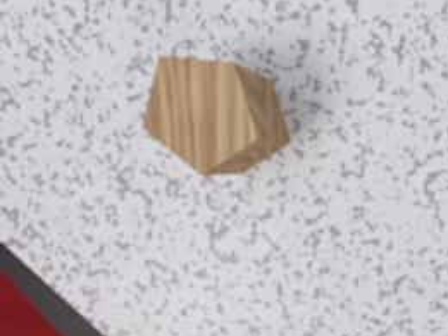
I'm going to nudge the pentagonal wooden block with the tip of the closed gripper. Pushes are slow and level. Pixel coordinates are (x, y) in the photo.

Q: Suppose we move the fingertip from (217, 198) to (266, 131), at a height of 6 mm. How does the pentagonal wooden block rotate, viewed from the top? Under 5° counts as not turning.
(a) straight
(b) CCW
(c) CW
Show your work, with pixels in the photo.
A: In the photo, it goes mostly up.
The center of mass is at (223, 117). Projected to the push's height, it's at (238, 120).
The push's line passes right of the center of mass.
Pushing up, right of the center of mass, turns it counterclockwise.
Answer: b
